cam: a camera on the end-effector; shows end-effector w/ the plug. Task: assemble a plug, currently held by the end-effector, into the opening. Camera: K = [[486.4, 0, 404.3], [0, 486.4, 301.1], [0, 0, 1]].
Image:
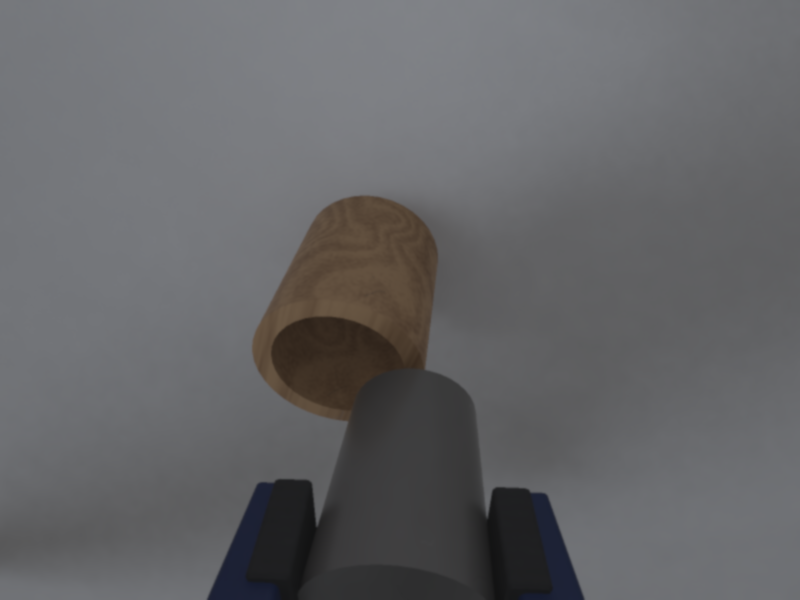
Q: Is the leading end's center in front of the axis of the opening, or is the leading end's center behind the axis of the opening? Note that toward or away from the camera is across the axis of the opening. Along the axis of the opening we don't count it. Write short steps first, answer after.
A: Leading end at (414, 414), opening at (337, 367)
Gap along the axis ≈ 3.1 mm
Pushed straight in, it lands at (415, 403)
Its miss has a component of 19.7 px away from the viewer
Scale that way ≈ 2.79 px/mm
Offset = 19.7 / 2.79 = 7.1 mm
Answer: behind
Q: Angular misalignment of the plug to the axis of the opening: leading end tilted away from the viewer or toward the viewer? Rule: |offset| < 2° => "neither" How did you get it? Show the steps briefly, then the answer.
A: If it were straight, the plug would be seen about 53° from end-on
It's seen about 48° from end-on
Its back end leans 53 - 48 = 5° toward the viewer, so its leading end points away from the viewer
Answer: away
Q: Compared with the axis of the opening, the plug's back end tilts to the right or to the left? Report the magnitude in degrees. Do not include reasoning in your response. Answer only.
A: 1° right
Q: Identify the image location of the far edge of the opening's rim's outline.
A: (332, 408)
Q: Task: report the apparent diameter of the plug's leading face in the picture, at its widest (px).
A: 123
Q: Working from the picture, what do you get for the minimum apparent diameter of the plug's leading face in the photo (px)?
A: 85
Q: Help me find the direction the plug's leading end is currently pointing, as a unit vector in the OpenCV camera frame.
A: [0.09, -0.56, 0.82]
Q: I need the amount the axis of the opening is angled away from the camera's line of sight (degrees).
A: 49
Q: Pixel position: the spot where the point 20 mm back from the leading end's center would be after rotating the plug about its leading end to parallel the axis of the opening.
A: (403, 494)
